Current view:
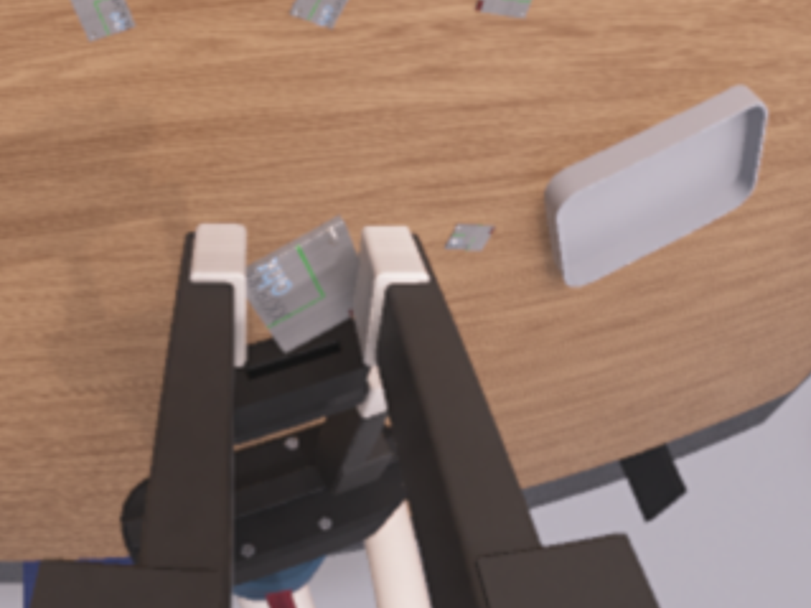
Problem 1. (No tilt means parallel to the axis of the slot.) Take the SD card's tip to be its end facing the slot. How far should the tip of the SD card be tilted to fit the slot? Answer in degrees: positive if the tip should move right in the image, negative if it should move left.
-20°
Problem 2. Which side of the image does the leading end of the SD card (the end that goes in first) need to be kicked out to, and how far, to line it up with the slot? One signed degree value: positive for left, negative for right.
20°
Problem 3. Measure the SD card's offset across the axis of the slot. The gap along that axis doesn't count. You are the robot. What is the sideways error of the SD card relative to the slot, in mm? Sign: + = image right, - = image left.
+7 mm
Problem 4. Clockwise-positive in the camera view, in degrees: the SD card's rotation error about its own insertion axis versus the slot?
-3°
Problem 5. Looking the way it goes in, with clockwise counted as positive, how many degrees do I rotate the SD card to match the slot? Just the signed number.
+3
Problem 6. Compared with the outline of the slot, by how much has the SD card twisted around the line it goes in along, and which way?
Anticlockwise, 3°.
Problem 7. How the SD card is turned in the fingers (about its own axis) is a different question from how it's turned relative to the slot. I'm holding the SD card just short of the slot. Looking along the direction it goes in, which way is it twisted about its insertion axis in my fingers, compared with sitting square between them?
Counterclockwise
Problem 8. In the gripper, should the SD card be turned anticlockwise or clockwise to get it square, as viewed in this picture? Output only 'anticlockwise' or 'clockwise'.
clockwise
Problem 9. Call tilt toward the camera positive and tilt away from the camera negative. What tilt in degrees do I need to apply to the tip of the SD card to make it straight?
+5°
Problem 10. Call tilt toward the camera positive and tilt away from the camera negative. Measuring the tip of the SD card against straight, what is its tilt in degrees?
-5°
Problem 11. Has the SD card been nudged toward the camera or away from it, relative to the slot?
Away from it
